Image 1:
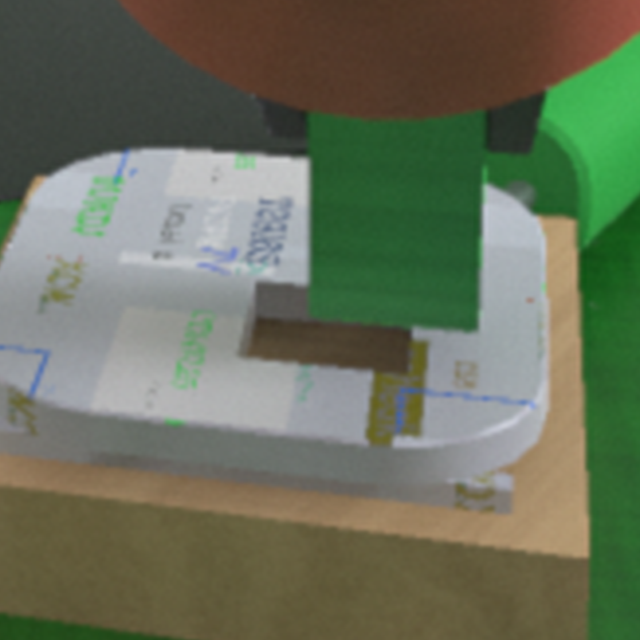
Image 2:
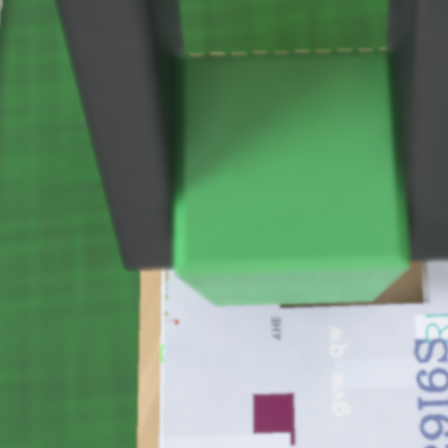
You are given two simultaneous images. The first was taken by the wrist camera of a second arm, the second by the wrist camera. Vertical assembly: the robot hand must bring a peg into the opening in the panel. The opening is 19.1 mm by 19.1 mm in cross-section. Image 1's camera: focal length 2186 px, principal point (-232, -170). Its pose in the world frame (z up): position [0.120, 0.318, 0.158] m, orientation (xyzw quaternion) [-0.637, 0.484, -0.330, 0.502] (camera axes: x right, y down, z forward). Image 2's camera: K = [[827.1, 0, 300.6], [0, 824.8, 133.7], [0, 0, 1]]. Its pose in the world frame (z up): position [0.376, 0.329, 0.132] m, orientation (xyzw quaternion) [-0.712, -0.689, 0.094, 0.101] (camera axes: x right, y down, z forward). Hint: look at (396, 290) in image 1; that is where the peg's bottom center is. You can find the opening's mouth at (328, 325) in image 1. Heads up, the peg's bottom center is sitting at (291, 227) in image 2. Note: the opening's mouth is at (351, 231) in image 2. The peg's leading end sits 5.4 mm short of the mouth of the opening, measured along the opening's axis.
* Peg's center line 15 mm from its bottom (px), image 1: (398, 173)
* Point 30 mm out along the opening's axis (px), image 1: (329, 91)
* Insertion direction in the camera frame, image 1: [0.07, 0.96, 0.28]
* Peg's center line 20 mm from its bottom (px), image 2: (290, 194)
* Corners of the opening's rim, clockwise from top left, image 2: (275, 162), (419, 157), (430, 303), (279, 308)
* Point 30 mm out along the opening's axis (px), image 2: (371, 180)
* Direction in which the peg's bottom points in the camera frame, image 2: [-0.01, 0.27, 0.96]
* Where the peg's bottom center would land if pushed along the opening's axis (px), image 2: (291, 234)
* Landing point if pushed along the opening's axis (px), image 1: (396, 331)

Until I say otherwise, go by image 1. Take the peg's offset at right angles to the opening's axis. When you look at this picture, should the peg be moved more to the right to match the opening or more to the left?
left

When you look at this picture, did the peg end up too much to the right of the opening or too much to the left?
right

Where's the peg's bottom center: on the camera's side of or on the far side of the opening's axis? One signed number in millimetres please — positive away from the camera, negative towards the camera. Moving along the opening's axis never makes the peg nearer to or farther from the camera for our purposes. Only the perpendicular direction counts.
-0.3

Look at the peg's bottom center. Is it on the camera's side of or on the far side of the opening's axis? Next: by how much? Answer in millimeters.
0.3 mm to the camera's side

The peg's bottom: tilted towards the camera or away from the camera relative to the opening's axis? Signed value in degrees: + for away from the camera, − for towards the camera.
0

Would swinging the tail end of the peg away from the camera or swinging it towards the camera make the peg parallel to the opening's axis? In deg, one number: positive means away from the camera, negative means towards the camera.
0

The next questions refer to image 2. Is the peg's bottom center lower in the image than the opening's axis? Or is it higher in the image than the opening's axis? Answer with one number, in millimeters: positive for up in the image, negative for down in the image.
-0.4

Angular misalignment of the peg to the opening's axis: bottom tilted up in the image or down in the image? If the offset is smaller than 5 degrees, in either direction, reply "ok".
ok
